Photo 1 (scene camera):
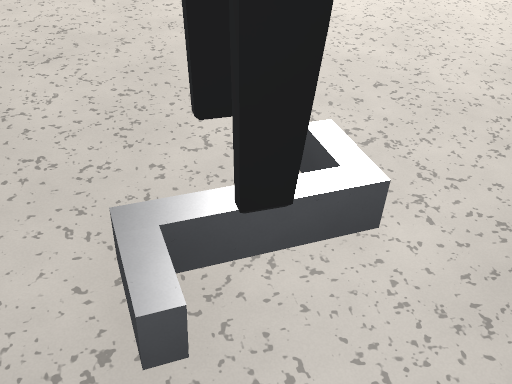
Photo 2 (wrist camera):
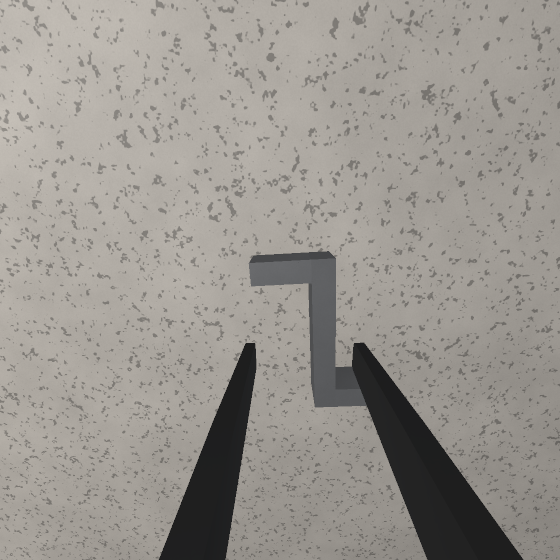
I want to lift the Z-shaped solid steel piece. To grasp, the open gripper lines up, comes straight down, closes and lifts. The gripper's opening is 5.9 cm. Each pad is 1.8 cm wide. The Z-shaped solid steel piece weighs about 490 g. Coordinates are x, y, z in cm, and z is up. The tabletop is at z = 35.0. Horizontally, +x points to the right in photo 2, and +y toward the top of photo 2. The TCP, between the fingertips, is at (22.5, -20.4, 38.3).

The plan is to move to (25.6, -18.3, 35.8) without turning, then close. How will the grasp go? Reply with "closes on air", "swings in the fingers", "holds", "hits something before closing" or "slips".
holds

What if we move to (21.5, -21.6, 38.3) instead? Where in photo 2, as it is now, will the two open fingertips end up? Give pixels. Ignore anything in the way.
(240, 370) and (334, 370)
